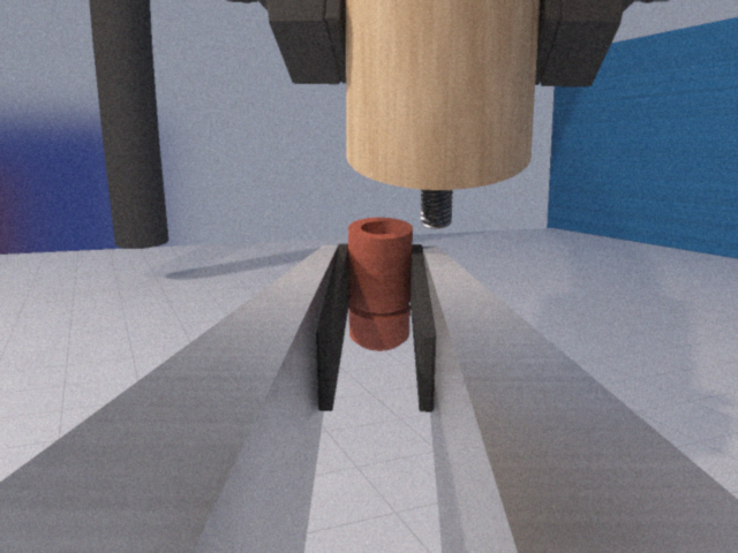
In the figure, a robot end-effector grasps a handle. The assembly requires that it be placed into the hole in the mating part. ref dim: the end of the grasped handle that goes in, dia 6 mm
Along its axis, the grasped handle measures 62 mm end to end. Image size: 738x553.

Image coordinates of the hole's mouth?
(380,227)

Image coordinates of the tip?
(436,222)

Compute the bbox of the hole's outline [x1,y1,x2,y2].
[360, 221, 400, 234]

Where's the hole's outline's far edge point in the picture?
(381,221)

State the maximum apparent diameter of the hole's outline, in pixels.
40

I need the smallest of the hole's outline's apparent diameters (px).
13

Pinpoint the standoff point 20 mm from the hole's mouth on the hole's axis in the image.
(381,120)

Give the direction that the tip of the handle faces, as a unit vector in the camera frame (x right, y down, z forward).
[0.02, 0.86, 0.52]

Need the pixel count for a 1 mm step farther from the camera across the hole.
1.8

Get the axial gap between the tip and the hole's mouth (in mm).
1

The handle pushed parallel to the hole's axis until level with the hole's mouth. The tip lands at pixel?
(436,226)

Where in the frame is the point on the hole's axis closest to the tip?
(380,223)

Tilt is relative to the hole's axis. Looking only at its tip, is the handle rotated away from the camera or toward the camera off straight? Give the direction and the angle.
Away from the camera, 8°

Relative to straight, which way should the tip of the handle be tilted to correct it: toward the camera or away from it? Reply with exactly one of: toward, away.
toward

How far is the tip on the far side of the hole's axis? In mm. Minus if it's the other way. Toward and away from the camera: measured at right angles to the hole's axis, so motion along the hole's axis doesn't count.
1

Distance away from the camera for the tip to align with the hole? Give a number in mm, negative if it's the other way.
-1

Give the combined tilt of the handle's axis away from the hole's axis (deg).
8

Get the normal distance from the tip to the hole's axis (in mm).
11
